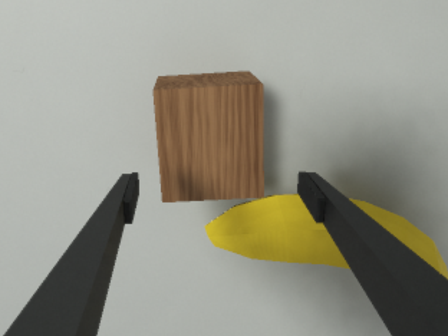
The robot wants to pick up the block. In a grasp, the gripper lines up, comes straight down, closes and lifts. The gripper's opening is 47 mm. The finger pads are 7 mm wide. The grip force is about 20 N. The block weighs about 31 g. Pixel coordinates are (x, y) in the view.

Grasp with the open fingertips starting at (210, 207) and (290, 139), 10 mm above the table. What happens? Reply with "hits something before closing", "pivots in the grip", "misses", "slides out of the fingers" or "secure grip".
slides out of the fingers
